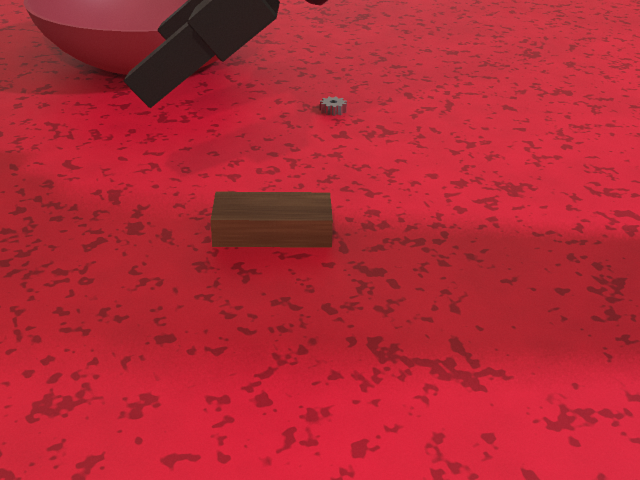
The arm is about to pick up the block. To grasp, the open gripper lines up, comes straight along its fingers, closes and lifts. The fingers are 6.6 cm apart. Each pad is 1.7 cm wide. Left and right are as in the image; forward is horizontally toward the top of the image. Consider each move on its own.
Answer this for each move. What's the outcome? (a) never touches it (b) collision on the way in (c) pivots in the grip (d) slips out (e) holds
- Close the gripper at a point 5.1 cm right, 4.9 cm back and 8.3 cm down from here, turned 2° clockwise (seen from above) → b
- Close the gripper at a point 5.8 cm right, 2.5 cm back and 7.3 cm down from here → e
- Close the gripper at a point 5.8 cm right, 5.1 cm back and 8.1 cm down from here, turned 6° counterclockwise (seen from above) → b
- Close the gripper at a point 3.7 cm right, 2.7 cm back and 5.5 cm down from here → a
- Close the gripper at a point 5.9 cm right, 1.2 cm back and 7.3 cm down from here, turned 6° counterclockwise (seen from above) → e
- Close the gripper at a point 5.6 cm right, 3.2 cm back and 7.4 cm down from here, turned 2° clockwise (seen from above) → e
